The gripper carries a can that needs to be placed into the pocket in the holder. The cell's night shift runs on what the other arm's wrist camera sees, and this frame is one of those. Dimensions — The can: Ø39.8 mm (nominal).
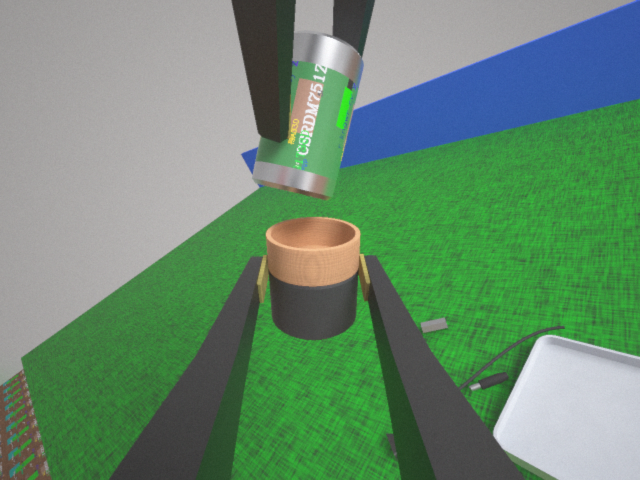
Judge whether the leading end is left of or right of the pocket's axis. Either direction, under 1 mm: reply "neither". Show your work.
Leading end at (291, 192), pocket at (313, 231)
Gap along the axis ≈ 17.7 mm
Pushed straight in, it lands at (293, 226)
Its miss has a component of 20.0 px left
Scale that way ≈ 2.01 px/mm
Offset = 20.0 / 2.01 = 10.0 mm
Answer: Left
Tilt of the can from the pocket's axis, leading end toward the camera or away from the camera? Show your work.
If it were straight, the can would be seen about 76° from end-on
It's seen about 90° from end-on
Its back end leans 90 - 76 = 14° away from the camera, so its leading end points toward the camera
Answer: Toward
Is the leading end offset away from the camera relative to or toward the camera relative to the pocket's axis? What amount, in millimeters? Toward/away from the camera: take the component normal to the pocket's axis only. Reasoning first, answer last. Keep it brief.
Leading end at (291, 192), pocket at (313, 231)
Gap along the axis ≈ 17.7 mm
Pushed straight in, it lands at (293, 226)
Its miss has a component of 5.9 px away from the camera
Scale that way ≈ 0.7 px/mm
Offset = 5.9 / 0.7 = 8.4 mm
Answer: Away, 8.4 mm
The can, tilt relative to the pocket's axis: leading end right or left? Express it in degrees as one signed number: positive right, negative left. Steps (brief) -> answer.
Leading end at (291, 192)
50 mm back along its center line: (315, 87)
If it were straight, that would be at (287, 77)
The difference has a component of 27.6 px right
At about 2.23 px/mm, that's 27.6 / 2.23 = 12.4 mm
Its back end leans asin(12.4 / 50) = 14° that way, so its leading end points left
Answer: -14
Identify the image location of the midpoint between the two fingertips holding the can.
(312, 115)
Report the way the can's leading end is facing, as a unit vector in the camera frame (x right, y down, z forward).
[-0.23, 0.97, 0.12]
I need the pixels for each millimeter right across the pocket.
2.1
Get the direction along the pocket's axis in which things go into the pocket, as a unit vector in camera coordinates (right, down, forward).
[0.00, 0.92, 0.38]
